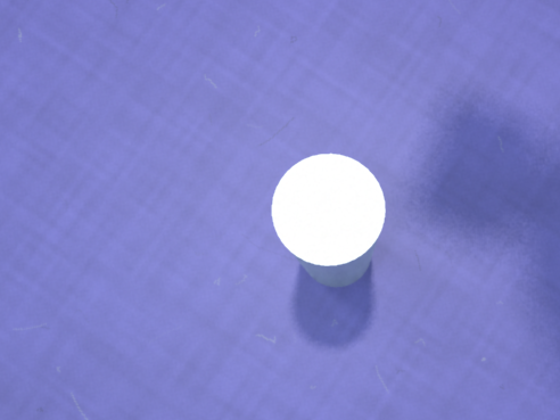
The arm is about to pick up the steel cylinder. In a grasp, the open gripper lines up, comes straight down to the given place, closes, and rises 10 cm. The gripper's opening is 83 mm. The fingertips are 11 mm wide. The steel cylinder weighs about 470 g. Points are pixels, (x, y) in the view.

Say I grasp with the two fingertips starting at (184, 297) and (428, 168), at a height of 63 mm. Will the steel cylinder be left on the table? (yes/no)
no
